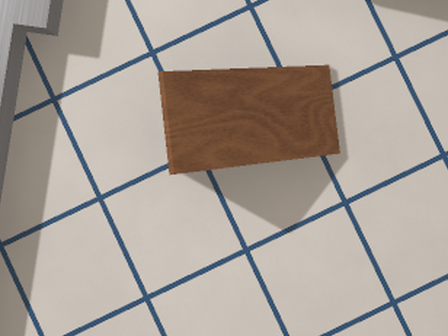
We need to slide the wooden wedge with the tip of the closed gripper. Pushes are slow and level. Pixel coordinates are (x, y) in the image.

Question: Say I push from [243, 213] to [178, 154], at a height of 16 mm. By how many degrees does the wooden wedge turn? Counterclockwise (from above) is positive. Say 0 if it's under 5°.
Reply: -26
